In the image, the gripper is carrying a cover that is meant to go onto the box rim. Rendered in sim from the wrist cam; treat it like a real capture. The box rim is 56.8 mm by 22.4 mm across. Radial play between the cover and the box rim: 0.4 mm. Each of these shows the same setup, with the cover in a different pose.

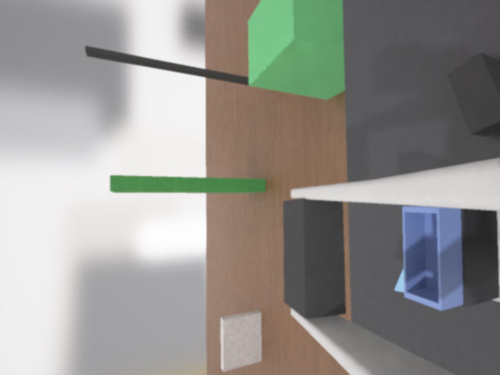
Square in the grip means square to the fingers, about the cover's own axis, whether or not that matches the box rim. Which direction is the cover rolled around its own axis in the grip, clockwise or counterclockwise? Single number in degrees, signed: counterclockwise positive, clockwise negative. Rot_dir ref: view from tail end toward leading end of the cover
+5
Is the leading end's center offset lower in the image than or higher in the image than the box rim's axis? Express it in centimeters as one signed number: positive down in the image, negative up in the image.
-0.8
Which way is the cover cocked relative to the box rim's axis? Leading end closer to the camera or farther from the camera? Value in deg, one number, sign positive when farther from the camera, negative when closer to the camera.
-6
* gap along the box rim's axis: 4.8 cm

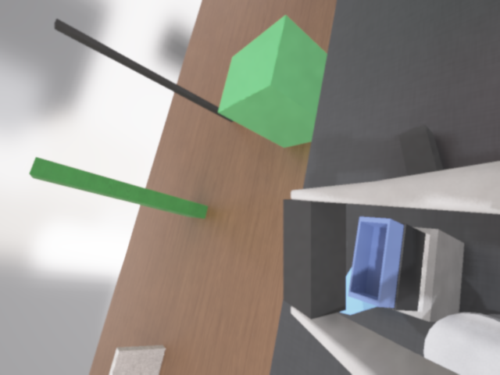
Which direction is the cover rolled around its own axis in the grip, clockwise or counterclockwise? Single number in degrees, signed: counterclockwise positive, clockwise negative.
0
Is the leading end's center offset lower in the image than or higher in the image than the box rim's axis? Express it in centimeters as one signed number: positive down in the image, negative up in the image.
+0.1
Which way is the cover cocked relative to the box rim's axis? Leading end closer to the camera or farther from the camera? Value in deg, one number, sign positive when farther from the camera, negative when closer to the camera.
-11
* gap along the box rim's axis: 4.0 cm

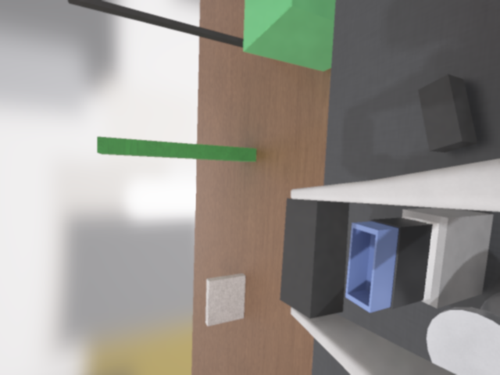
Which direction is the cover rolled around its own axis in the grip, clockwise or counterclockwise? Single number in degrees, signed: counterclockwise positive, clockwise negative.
0
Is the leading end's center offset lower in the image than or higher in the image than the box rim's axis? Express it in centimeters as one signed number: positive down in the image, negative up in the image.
-1.2
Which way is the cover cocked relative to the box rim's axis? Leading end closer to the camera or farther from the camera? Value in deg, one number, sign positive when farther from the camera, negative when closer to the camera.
+5
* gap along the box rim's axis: 3.7 cm

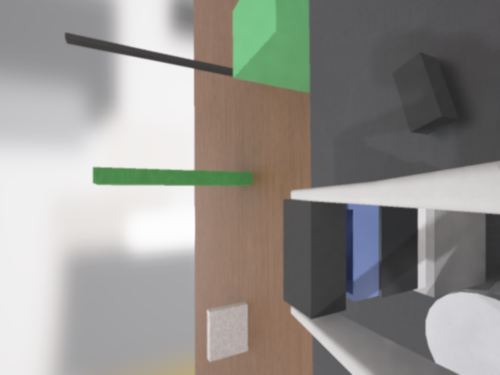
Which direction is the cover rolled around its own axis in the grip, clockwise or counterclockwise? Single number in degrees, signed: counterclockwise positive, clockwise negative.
0
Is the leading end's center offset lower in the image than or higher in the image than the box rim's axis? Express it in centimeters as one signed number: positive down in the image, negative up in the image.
0.0
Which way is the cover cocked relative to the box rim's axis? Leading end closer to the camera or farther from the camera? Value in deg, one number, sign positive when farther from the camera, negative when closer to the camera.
0
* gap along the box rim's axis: 0.9 cm

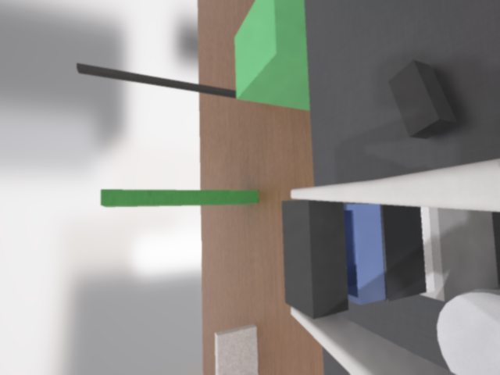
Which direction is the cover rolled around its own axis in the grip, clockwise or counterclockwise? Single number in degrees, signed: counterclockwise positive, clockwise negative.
+4
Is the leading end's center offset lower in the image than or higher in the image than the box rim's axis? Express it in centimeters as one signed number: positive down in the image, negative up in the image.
-0.1
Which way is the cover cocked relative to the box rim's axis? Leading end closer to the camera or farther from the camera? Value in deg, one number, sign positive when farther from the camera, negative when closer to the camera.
+1
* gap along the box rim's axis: 0.8 cm

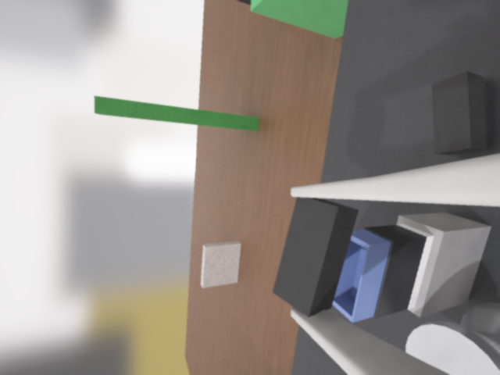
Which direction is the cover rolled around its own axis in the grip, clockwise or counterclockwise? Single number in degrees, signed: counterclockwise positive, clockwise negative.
-13
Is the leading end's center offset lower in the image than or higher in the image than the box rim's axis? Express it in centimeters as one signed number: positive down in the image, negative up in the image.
-1.8
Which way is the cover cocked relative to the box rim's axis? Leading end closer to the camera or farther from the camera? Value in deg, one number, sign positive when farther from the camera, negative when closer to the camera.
+20
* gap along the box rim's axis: 2.5 cm

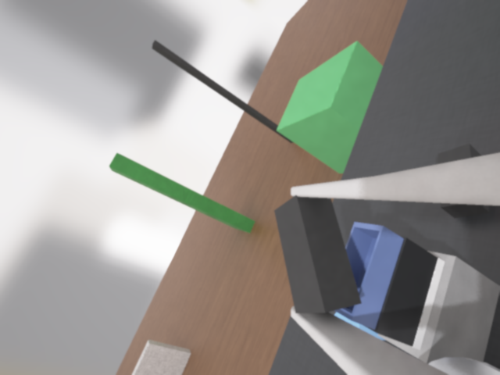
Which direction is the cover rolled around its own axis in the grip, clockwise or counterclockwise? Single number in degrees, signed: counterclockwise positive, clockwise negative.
+23
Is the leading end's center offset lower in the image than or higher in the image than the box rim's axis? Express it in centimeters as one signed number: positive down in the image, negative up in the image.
-0.3
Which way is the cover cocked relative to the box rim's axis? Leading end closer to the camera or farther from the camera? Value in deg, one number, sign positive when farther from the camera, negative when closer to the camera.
+4
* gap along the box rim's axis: 1.7 cm

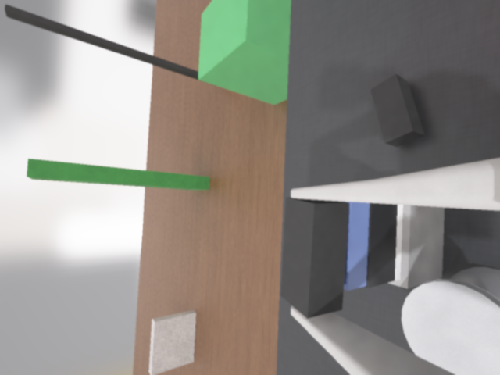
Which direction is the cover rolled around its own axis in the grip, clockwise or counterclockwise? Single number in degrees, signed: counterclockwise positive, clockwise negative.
-5
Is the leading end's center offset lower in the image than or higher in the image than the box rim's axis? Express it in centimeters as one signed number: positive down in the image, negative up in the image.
+0.5
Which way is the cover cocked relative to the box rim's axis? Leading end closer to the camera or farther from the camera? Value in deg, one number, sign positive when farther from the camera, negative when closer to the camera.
-11
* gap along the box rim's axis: 1.5 cm
